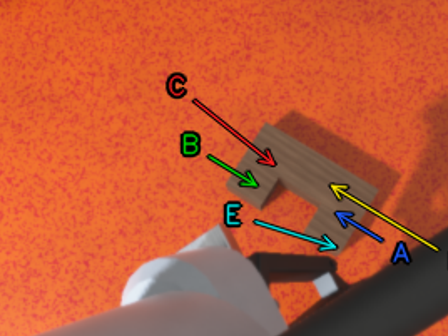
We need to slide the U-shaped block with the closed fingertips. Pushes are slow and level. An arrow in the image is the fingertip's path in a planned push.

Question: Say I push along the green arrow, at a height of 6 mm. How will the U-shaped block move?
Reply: It slides, and turns counterclockwise by about 10° (seen from above).
